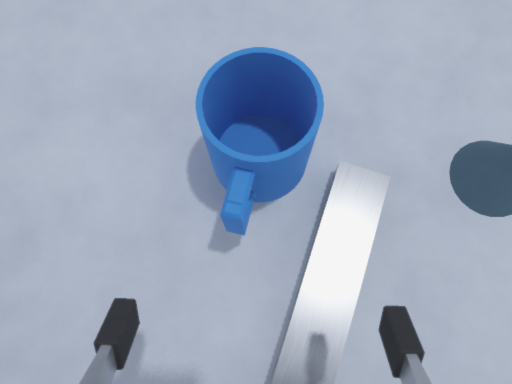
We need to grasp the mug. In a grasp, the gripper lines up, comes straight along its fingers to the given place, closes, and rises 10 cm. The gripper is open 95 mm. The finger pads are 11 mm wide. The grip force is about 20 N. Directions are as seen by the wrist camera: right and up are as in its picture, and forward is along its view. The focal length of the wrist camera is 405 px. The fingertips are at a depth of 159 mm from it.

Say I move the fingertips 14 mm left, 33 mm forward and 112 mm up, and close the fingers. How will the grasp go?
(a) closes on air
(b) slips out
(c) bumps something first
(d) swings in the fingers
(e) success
a
